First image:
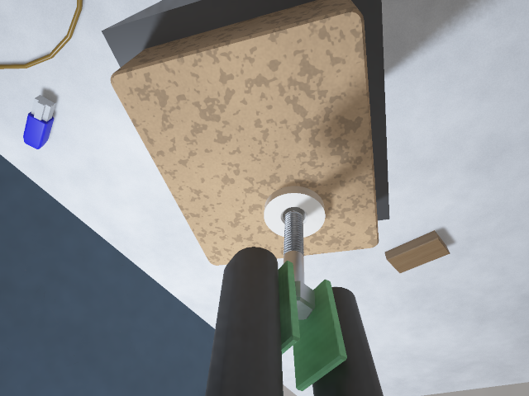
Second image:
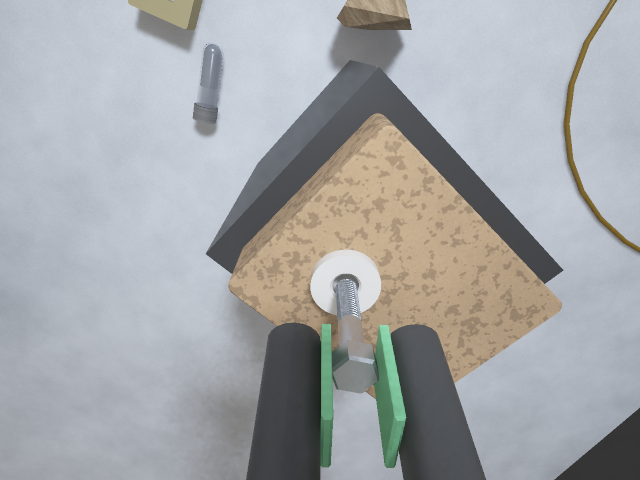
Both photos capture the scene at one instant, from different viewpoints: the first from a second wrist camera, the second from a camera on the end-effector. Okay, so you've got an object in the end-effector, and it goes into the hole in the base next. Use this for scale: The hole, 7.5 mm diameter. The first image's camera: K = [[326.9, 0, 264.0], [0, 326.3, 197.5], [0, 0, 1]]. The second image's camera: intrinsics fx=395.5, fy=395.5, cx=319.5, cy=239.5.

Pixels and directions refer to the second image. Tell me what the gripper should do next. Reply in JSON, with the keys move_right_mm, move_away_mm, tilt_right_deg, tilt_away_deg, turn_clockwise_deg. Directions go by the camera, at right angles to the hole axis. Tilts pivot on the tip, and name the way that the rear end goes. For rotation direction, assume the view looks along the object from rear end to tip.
{"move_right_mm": -0.1, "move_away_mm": 0.0, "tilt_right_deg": 0, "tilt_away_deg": 0, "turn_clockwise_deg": 0}
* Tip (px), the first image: (294, 217)
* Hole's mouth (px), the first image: (294, 217)
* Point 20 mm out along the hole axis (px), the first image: (293, 265)
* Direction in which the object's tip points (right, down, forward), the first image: [0.08, -0.63, 0.77]
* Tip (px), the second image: (346, 287)
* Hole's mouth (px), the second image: (345, 287)
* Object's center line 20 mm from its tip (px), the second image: (350, 333)
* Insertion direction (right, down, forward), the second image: [0.00, -0.43, 0.90]
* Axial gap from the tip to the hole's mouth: 0.2 mm
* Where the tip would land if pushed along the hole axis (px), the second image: (346, 287)
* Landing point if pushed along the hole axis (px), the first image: (294, 216)
